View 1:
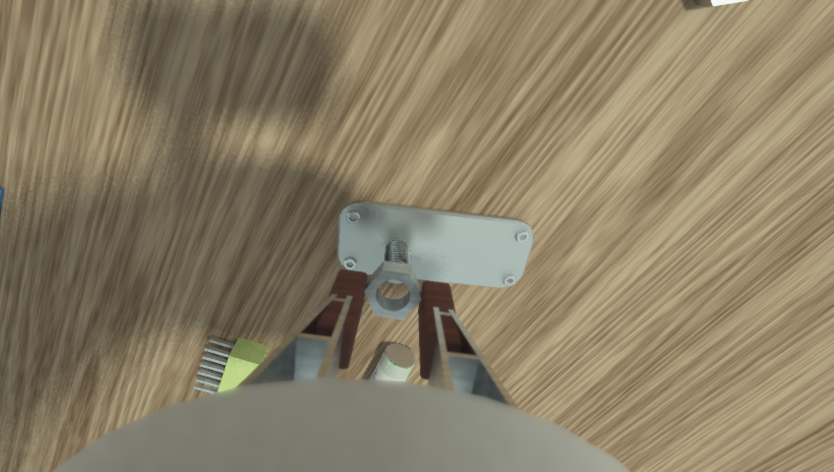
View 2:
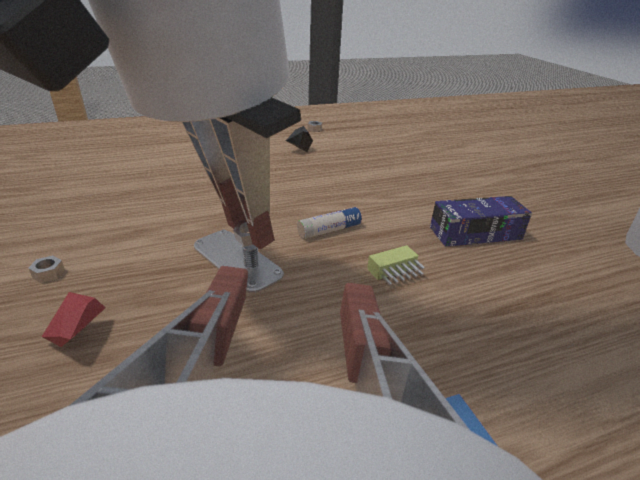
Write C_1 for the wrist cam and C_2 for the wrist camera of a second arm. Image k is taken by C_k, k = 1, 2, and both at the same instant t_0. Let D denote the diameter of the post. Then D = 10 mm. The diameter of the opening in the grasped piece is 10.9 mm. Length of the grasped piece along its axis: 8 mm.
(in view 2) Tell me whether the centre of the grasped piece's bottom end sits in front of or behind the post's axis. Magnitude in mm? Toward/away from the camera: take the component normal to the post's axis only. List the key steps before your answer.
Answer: View 2: leading end at x=250, y=237, post at x=250, y=245
View 1: leading end at x=394, y=284, post at x=396, y=273
Let g be the gap along the axis, d the offset away from view 2's camera, and s the offset to the right in view 2
s ≈ 0.4 mm
In view 2 it looks 5.3 mm out along the axis: 0.83 g + 0.56 d = 5.3
In view 1 it looks -0.8 mm across the axis (right is positive): 0.78 d - 0.62 s = -0.8
Solving: g = 6.9 mm, d = -0.7 mm
=> in front, 0.7 mm
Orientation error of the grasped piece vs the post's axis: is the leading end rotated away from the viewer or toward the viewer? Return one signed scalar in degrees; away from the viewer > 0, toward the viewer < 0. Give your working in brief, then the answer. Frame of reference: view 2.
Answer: Leading end at x=250, y=237
10 mm back along its center line: x=247, y=225
If it were straight, that would be at x=249, y=224
The difference has a component of 1.2 px toward the viewer
At about 0.83 px/mm, that's 1.2 / 0.83 = 1.4 mm
Its back end leans asin(1.4 / 10) = 8° that way, so its leading end points away from the viewer
=> 8
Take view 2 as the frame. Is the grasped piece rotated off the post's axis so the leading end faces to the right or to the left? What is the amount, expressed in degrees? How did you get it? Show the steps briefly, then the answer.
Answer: Leading end at x=250, y=237
10 mm back along its center line: x=247, y=225
If it were straight, that would be at x=249, y=224
The difference has a component of 2.5 px to the left
At about 1.62 px/mm, that's 2.5 / 1.62 = 1.5 mm
Its back end leans asin(1.5 / 10) = 9° that way, so its leading end points to the right
=> right, 9 degrees
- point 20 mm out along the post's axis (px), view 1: x=395, y=310
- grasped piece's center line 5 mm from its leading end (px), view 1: x=393, y=290
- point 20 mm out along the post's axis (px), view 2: x=248, y=219
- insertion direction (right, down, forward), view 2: [-0.04, 0.83, 0.55]
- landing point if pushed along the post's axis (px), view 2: x=250, y=246
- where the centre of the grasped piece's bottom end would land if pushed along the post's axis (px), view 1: x=394, y=272
